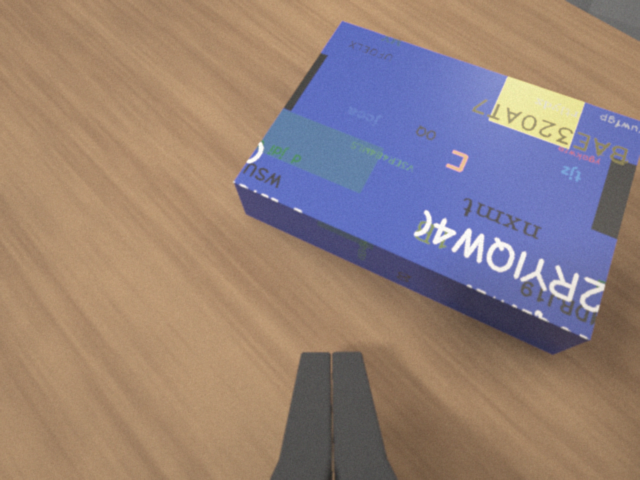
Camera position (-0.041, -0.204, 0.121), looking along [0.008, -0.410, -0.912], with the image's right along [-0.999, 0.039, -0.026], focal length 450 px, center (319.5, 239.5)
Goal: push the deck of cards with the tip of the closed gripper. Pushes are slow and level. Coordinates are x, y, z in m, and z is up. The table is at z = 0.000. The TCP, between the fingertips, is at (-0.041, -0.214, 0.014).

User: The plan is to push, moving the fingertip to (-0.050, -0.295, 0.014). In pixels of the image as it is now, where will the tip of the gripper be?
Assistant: (346, 108)

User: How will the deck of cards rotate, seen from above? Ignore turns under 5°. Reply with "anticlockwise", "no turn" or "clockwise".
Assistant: clockwise
